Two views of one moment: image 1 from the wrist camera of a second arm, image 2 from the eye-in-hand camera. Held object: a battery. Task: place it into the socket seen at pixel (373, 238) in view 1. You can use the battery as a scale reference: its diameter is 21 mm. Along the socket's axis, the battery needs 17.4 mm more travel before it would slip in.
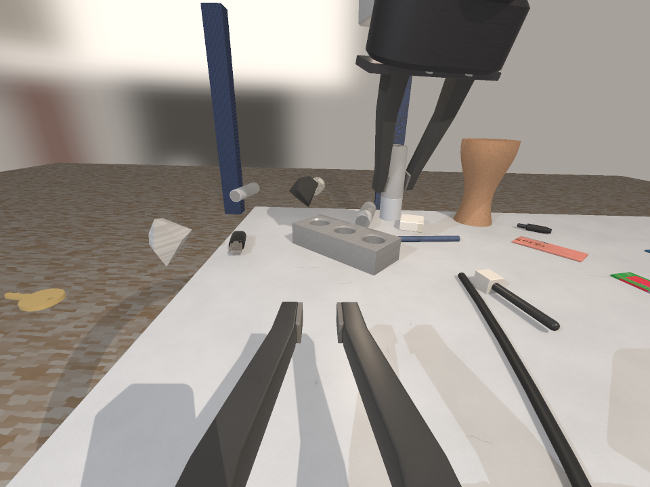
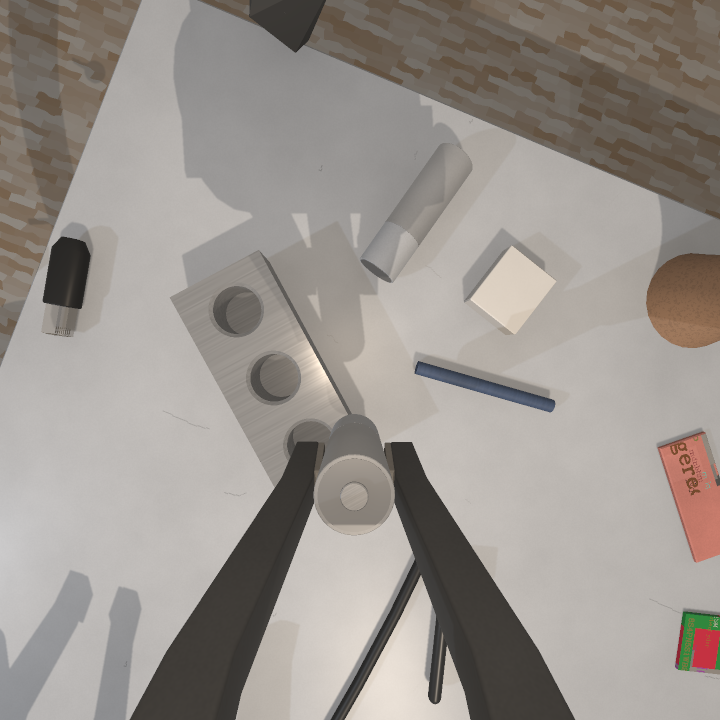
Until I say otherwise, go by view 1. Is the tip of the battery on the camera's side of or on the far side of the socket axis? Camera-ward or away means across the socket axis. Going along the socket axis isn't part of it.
far side

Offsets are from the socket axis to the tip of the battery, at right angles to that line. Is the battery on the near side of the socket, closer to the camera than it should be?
No

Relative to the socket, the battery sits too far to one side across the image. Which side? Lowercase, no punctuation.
right

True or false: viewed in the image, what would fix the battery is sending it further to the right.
False

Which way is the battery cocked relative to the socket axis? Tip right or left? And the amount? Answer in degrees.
0.8° right

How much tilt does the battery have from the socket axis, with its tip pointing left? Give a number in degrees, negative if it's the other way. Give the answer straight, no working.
-0.8

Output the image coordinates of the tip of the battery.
x=389, y=218

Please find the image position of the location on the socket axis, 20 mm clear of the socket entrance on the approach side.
x=375, y=219

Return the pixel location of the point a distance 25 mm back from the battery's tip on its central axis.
x=391, y=193

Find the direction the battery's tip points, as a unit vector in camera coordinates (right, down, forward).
[0.00, 0.92, 0.38]

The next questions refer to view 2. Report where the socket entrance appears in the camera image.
x=310, y=445

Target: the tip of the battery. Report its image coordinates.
x=354, y=438

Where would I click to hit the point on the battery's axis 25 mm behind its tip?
x=354, y=452

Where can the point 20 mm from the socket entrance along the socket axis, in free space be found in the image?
x=305, y=456

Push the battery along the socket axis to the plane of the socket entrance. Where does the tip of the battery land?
x=354, y=430

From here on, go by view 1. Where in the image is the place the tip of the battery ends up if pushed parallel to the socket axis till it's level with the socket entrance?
x=387, y=233

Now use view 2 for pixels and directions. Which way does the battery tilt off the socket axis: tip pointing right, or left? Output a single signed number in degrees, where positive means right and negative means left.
0.7
